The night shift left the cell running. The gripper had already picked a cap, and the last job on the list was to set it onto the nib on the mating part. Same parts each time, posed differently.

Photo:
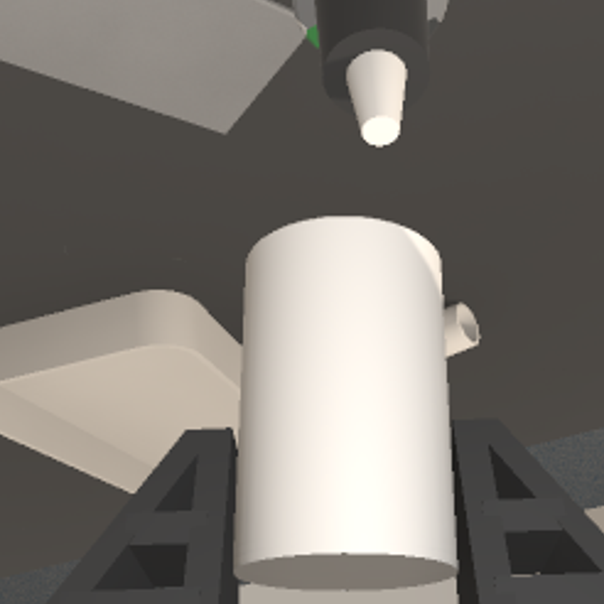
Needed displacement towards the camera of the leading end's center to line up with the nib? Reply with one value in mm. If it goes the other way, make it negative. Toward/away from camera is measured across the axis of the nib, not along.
-5.6
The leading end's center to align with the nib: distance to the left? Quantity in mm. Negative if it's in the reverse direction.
-4.7
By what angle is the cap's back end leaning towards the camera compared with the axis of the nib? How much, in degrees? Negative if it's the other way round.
-10
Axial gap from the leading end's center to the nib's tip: 24.4 mm

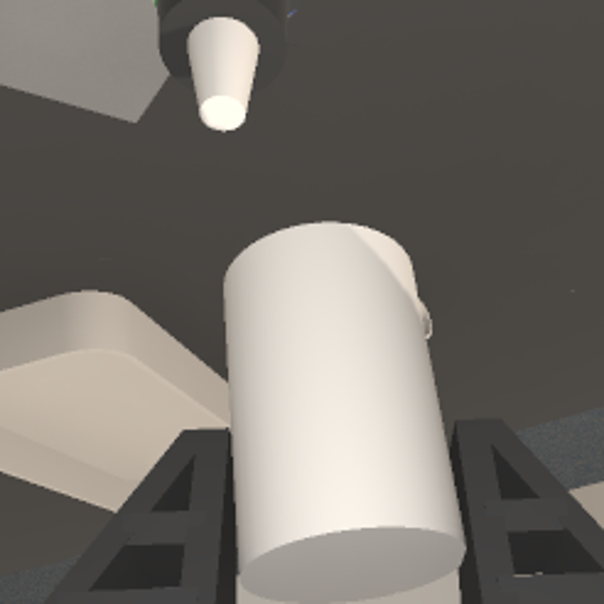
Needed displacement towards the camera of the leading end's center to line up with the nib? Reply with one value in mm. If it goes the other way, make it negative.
8.3
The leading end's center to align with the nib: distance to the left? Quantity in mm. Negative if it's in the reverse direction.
8.7
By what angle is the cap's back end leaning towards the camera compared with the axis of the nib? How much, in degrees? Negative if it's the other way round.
-1
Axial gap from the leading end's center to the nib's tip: 14.5 mm

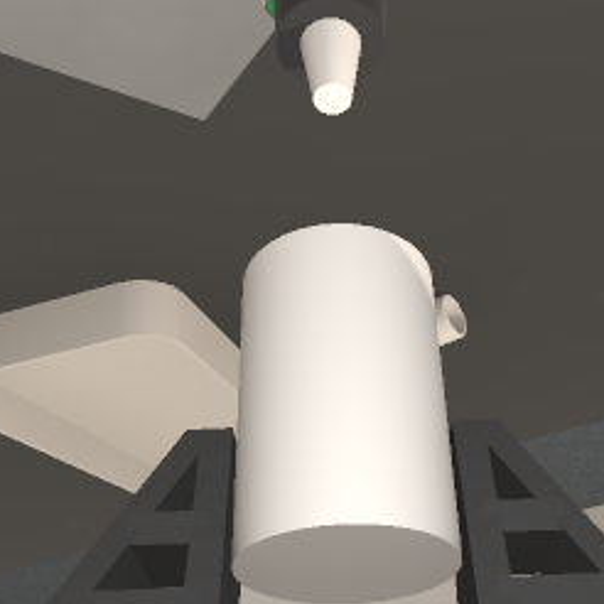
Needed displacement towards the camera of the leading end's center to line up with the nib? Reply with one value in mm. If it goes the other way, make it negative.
0.3
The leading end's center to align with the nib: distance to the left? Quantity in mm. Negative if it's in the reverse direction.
-0.1
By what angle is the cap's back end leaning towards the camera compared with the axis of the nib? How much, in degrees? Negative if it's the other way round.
0
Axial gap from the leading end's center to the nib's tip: 26.6 mm

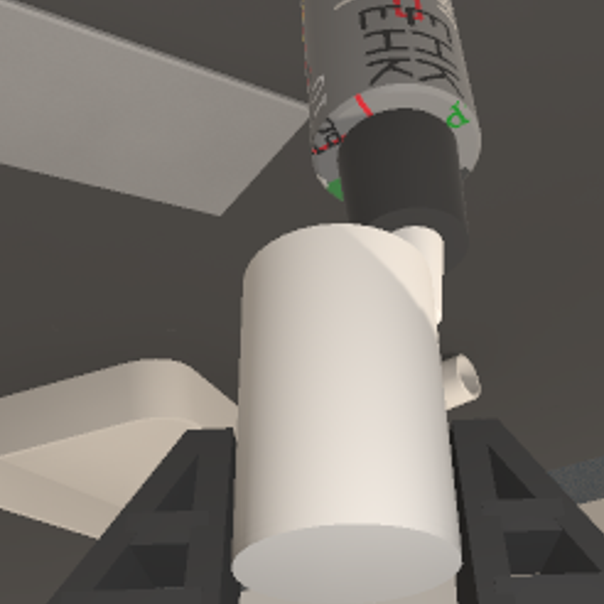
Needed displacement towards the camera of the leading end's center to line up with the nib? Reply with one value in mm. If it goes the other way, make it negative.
-7.9
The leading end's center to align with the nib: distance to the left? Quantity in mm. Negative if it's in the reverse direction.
-8.0
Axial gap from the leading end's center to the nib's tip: 0.5 mm

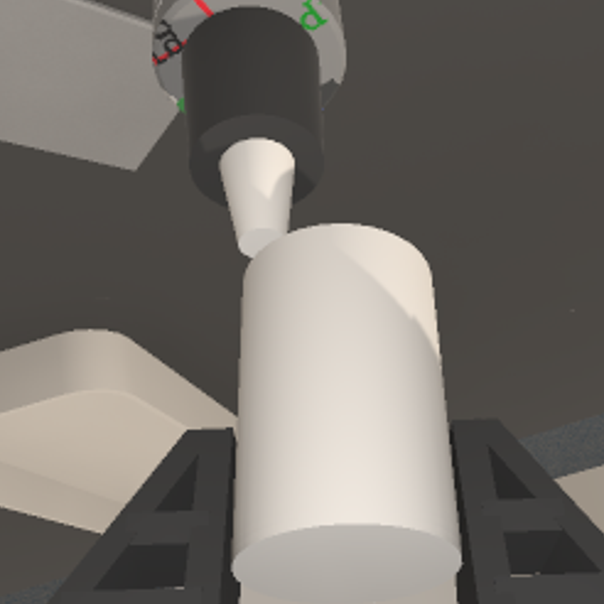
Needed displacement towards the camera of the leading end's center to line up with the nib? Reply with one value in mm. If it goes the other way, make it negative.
6.3
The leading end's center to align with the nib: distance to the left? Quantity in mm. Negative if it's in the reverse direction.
6.7
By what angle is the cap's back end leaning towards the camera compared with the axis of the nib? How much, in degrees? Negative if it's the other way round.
1
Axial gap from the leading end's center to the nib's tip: 0.8 mm

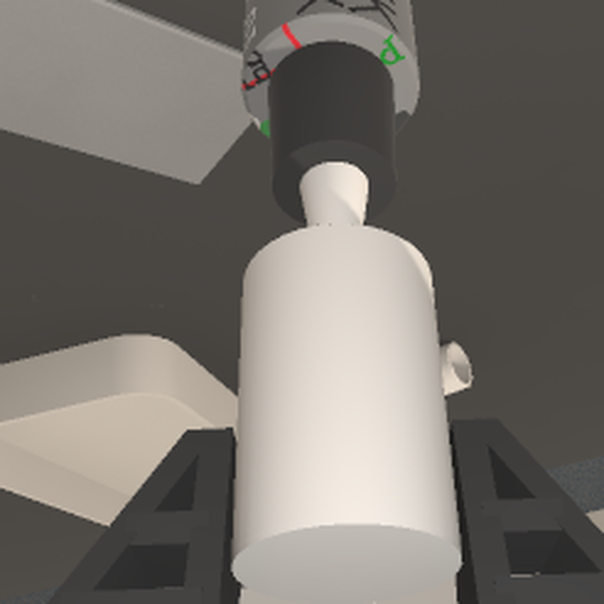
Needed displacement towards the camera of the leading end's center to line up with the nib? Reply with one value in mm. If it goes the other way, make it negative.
0.0
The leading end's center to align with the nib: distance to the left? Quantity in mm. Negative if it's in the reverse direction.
0.0
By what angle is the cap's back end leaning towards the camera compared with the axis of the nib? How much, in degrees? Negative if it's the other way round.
0
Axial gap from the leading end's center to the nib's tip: 3.5 mm

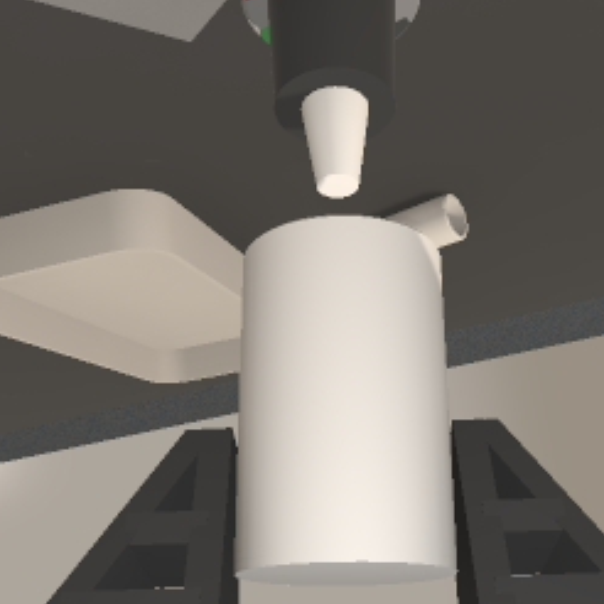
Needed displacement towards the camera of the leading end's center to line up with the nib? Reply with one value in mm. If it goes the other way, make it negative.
-5.0
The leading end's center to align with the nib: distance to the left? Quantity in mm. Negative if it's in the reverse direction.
0.1
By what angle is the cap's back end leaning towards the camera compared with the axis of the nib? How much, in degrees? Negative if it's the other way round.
-2
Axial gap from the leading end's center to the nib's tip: 11.6 mm
